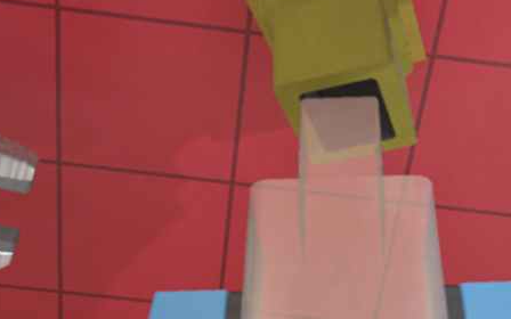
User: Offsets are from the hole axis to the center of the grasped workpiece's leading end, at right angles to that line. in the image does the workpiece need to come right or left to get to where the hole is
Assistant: right
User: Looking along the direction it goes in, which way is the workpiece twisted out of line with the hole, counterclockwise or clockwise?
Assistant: It's twisted 13° clockwise out of line.
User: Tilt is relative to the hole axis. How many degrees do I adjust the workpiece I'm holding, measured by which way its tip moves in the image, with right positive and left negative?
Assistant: -4°
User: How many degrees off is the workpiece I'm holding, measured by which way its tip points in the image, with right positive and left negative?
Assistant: 4°
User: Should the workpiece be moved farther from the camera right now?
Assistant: Yes
